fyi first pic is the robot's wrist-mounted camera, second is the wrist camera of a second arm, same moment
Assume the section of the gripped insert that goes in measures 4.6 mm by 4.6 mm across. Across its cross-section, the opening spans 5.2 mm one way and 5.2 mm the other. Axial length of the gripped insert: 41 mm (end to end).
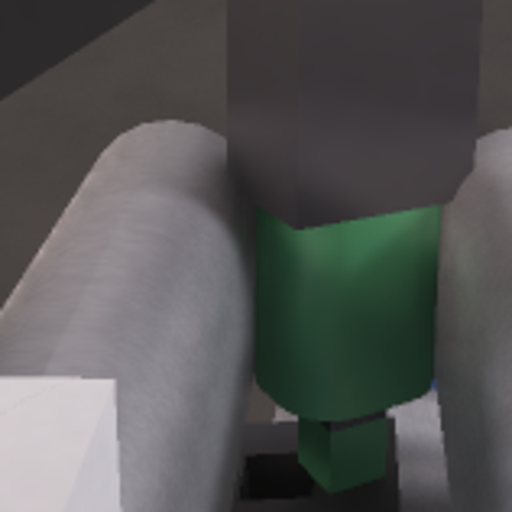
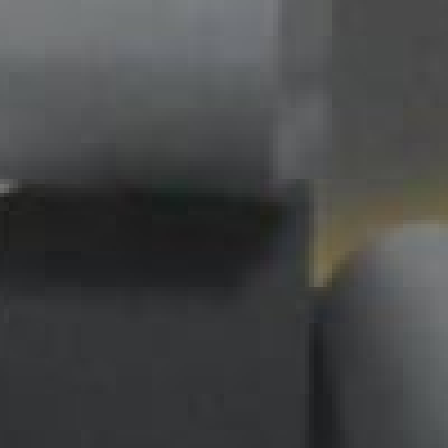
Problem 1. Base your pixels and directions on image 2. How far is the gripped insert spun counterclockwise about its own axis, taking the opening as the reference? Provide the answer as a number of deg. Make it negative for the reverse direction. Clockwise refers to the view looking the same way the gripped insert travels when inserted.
31.4
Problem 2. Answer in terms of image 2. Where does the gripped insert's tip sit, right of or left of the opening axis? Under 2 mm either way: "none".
none
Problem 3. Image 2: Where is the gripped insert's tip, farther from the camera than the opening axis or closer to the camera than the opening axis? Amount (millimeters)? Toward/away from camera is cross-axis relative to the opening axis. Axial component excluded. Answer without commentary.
5 mm closer
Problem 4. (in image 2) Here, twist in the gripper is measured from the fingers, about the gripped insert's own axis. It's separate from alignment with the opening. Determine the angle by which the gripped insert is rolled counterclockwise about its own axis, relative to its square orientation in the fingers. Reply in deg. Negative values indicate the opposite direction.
31.3
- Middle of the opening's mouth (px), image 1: [278, 475]
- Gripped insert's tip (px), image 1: [341, 470]
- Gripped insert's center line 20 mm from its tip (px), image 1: [348, 202]
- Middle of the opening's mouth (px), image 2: [181, 187]
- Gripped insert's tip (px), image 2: [169, 185]
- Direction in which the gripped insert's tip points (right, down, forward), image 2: [-0.09, 0.98, 0.16]
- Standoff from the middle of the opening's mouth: 0 mm
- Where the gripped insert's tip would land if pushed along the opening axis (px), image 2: [169, 193]
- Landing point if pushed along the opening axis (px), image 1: [341, 474]
